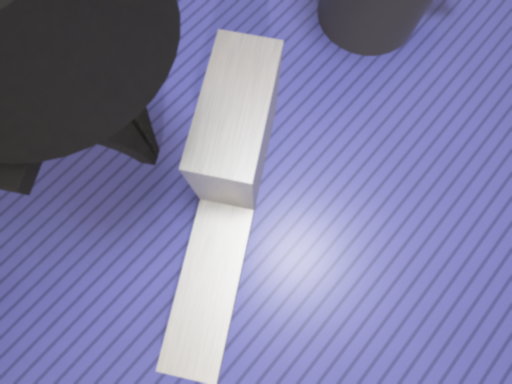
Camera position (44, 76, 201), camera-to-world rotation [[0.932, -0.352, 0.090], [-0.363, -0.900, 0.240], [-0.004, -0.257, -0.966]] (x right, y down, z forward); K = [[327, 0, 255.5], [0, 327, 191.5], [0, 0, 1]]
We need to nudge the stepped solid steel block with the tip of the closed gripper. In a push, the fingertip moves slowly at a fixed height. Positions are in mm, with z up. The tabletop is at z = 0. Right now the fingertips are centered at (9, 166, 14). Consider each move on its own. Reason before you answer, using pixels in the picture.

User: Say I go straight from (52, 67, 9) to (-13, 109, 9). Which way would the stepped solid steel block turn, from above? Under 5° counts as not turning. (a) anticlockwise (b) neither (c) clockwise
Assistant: Center of mass: (232, 165)
Path: (276, 287) to (145, 259)
Looking along the push, its line passes 59 mm left of the center of mass.
Pushing on the left turns it clockwise.
Answer: c

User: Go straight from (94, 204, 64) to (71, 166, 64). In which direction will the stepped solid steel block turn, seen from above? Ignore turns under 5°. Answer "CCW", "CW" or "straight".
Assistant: Center of mass: (232, 165)
Path: (258, 0) to (241, 75)
The line of the push goes through the center of mass.
That leaves almost no lever to turn it.
Answer: straight

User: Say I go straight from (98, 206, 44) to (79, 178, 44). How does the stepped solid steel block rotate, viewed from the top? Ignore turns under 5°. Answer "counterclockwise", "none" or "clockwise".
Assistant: Center of mass: (232, 165)
Path: (262, 24) to (249, 74)
Looking along the push, its line passes 1 mm right of the center of mass.
That leaves almost no lever to turn it.
Answer: none
